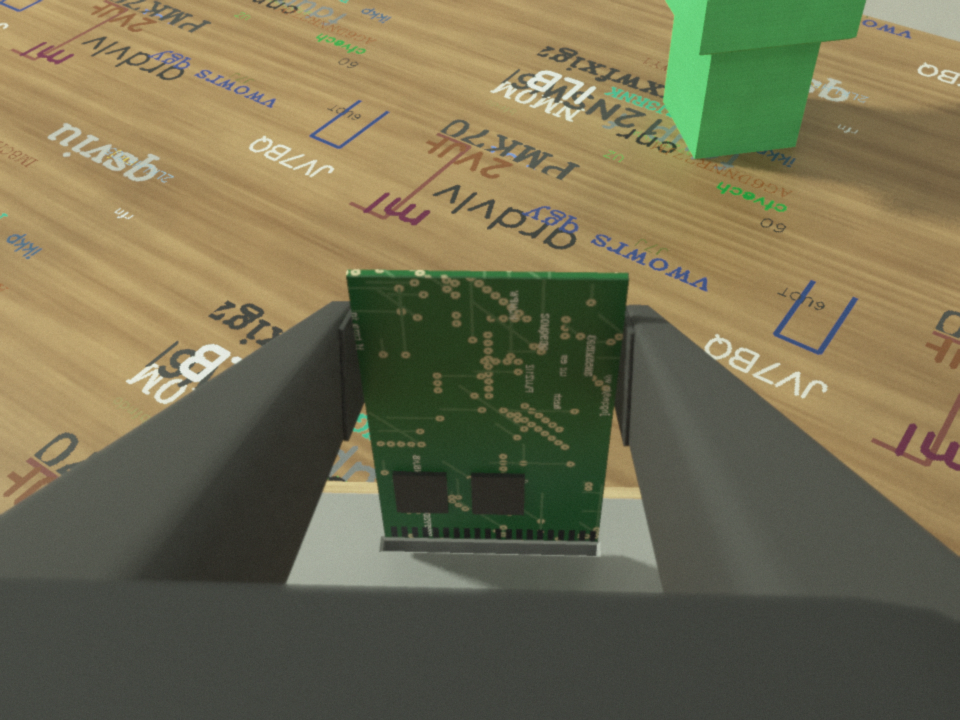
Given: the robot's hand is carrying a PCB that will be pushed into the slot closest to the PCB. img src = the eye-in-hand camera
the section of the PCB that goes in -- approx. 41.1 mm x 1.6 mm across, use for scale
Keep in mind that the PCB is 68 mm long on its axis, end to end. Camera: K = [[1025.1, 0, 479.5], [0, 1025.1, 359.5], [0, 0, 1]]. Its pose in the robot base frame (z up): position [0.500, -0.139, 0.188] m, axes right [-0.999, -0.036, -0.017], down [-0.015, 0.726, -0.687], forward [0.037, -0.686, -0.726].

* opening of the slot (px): (489, 546)
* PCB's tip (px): (491, 536)
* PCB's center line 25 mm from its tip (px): (489, 456)
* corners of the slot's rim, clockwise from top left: (383, 538), (597, 543), (597, 554), (382, 549)
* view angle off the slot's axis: 33.1°
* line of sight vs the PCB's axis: 33.6°
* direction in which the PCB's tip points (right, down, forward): [0.02, 0.69, 0.73]
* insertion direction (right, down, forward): [0.02, 0.69, 0.73]
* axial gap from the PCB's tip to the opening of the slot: 4 mm
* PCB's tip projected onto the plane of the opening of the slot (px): (491, 546)
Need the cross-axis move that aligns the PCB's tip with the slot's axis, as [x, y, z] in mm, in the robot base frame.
[0.3, -0.1, 0.0]
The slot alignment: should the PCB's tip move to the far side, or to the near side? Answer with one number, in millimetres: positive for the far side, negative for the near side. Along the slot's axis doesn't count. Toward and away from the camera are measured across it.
0
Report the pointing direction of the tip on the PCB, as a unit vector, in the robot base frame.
[0.00, 0.00, -1.00]
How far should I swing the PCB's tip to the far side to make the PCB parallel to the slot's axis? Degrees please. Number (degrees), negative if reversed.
0.0
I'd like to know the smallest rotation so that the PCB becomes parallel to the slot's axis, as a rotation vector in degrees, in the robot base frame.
[0, 0, 0]
